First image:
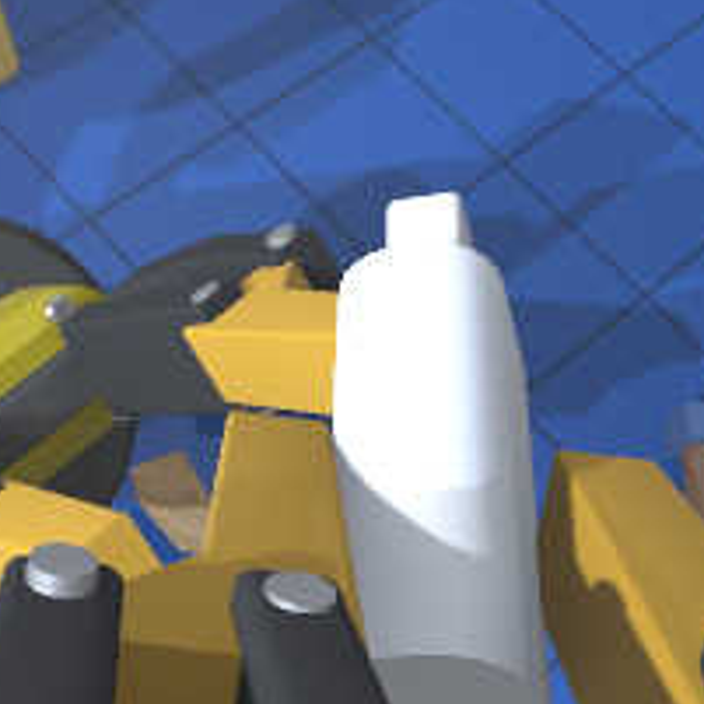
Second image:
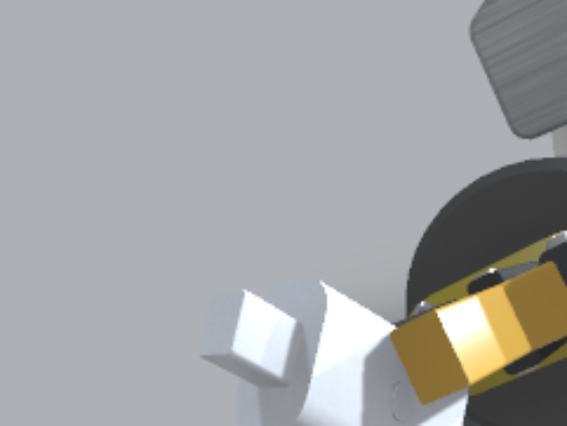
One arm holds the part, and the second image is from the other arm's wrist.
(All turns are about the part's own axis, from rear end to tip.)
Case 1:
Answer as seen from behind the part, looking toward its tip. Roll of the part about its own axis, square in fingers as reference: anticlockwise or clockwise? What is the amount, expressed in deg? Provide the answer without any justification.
anticlockwise, 23°
